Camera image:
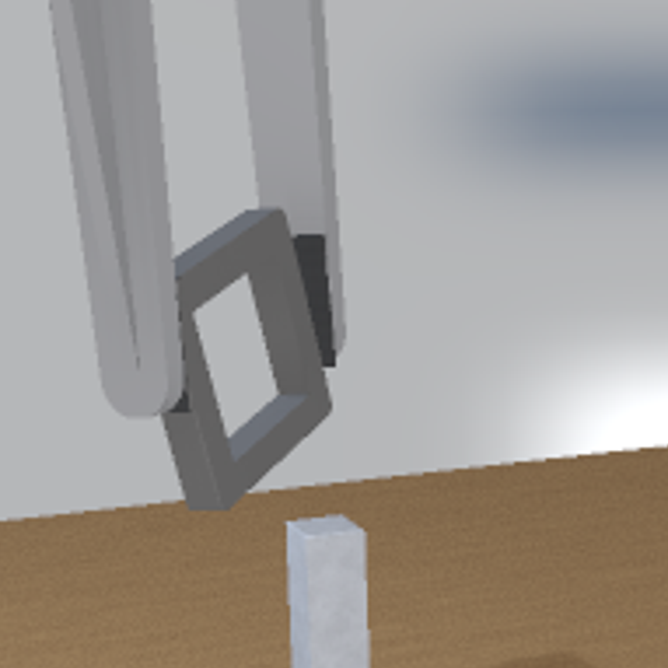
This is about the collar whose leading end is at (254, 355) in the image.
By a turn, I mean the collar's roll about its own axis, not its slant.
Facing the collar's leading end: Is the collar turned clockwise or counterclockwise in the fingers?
counterclockwise
